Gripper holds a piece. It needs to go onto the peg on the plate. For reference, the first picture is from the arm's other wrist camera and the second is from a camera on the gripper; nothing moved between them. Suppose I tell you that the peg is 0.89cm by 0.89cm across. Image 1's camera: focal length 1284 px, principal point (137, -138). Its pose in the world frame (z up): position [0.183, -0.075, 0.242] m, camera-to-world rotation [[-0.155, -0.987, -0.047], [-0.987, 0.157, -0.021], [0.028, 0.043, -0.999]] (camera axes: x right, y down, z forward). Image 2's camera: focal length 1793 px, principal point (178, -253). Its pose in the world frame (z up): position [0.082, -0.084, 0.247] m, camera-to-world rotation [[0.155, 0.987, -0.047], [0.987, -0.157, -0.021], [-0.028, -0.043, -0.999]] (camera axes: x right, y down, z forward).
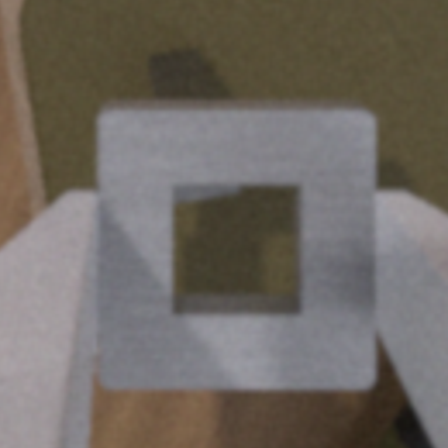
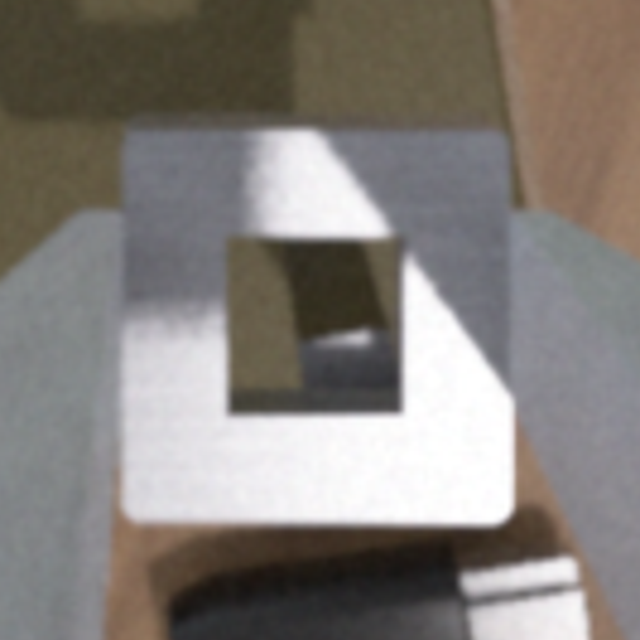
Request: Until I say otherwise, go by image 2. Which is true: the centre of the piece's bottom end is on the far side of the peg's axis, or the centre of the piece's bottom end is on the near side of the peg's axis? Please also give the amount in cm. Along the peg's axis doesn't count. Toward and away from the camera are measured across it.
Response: 0.88 cm to the near side
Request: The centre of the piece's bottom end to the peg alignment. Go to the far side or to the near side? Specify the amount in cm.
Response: 0.88 cm to the far side
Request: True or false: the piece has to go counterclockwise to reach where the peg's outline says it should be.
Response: True.
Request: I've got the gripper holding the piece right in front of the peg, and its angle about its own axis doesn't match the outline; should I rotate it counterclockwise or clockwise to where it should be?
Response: Rotate it 9° counterclockwise.
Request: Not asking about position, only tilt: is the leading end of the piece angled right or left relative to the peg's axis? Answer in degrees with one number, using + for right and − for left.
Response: -1
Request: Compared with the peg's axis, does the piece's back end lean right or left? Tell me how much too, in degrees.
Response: 1° right
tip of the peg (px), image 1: (201, 164)
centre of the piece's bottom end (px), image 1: (232, 232)
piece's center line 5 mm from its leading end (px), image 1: (235, 244)
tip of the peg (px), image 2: (351, 384)
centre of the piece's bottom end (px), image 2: (310, 300)
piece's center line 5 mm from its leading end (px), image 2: (314, 317)
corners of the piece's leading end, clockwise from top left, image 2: (124, 113), (496, 113), (496, 487), (124, 487)
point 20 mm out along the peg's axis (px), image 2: (367, 460)
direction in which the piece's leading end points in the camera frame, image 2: [0.00, 0.00, 1.00]
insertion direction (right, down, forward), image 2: [0.03, 0.04, 1.00]
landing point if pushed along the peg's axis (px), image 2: (309, 293)
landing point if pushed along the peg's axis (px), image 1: (230, 226)
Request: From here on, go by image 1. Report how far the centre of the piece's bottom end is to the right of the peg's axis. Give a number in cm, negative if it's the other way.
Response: 0.14
